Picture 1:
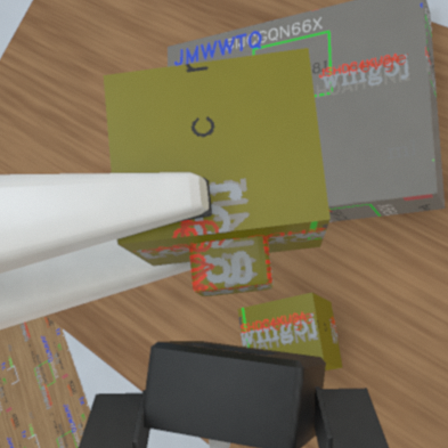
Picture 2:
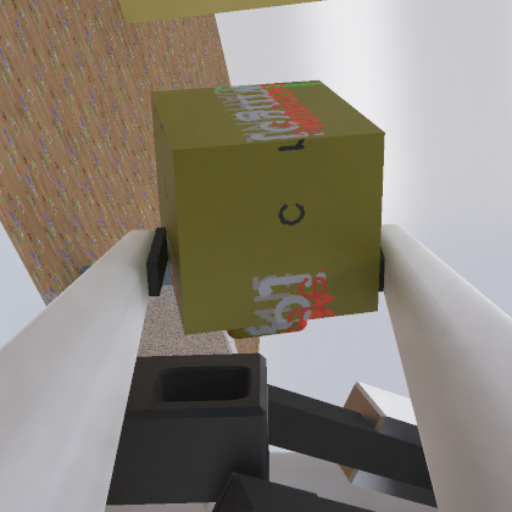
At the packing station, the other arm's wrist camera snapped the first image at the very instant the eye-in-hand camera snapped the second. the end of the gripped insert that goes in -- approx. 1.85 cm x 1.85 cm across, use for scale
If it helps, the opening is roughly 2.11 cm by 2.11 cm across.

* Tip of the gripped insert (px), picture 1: (234, 290)
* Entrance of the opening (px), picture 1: (230, 348)
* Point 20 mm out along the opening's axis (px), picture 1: (239, 272)
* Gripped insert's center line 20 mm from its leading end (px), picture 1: (226, 209)
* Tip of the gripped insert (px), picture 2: (261, 316)
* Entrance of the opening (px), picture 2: (203, 382)
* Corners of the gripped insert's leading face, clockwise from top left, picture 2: (217, 303), (288, 295), (307, 330), (230, 340)
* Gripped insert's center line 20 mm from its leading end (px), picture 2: (259, 237)
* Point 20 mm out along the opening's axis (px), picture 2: (199, 299)
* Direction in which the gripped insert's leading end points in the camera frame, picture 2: [0.02, 0.92, 0.39]
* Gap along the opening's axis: 14.6 mm
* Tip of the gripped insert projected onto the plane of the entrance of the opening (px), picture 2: (263, 376)
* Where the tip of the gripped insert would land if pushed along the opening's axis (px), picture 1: (227, 351)

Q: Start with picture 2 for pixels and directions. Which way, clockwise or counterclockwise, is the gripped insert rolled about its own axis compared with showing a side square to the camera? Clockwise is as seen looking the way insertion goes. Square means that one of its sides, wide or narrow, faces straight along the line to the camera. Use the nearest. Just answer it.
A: Counterclockwise

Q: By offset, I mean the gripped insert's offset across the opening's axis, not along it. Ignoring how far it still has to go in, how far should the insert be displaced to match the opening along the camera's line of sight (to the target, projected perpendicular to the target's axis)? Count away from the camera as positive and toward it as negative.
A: -2.6 mm

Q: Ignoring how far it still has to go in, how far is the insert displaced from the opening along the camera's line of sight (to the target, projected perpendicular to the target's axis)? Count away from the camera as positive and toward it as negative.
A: +2.6 mm

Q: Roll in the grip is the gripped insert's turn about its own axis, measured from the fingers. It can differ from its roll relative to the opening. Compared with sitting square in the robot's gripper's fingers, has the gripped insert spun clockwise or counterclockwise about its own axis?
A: Counterclockwise

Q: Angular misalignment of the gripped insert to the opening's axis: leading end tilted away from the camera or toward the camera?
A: Away

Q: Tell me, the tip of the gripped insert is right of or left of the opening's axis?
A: Right

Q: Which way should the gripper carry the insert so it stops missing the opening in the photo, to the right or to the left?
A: It should carry it to the left.

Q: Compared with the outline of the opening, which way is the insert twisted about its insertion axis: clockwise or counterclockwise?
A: It's twisted counterclockwise.
